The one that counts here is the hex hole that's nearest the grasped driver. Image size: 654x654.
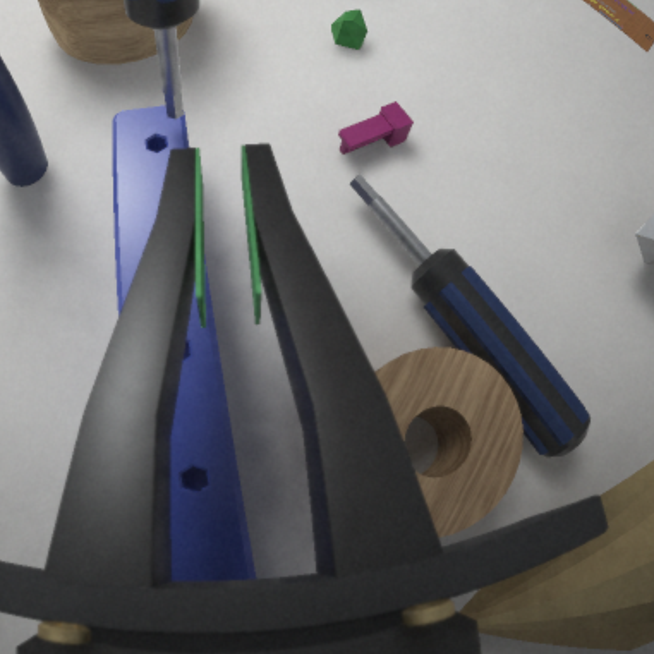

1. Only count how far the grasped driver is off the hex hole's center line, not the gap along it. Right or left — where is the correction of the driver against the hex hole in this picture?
Left
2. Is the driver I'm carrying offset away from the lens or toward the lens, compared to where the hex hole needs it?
It's offset away from the lens.
